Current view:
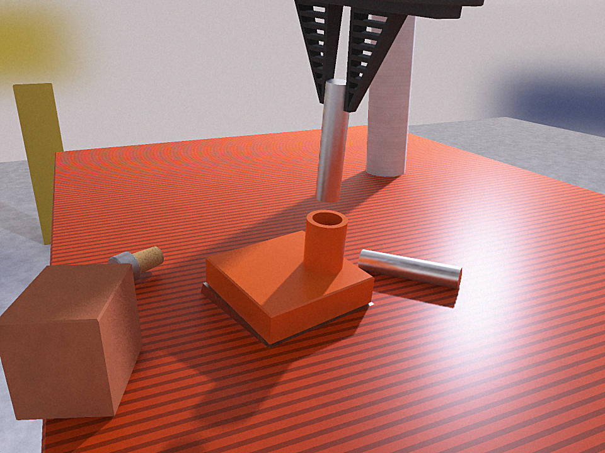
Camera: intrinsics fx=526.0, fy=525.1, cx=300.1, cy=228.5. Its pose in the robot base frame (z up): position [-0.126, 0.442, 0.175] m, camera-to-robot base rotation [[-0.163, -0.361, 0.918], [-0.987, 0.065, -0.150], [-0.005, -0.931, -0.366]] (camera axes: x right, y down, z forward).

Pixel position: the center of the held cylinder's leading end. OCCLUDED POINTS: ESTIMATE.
(327, 197)
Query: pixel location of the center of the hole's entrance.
(327, 218)
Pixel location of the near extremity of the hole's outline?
(326, 225)
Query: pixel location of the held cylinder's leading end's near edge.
(326, 202)
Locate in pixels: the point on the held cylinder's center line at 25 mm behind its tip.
(331, 160)
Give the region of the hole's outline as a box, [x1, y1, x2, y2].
[312, 212, 342, 225]
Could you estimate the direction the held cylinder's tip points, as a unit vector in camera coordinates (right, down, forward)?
[-0.07, 0.89, 0.46]
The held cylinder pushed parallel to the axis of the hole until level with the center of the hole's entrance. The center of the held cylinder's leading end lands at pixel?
(325, 215)
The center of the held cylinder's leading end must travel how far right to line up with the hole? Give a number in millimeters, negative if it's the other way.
1.3
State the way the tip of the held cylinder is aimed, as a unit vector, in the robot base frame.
[0.12, 0.06, -0.99]
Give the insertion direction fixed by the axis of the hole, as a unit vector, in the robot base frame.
[0.10, 0.05, -0.99]
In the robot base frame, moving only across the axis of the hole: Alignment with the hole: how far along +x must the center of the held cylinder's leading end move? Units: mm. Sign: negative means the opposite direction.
-4.7
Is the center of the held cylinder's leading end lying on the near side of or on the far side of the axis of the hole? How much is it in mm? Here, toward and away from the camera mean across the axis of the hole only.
4.6 mm to the far side
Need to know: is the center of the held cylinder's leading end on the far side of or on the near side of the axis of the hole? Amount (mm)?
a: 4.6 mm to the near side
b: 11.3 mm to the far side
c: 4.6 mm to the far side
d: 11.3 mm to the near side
c
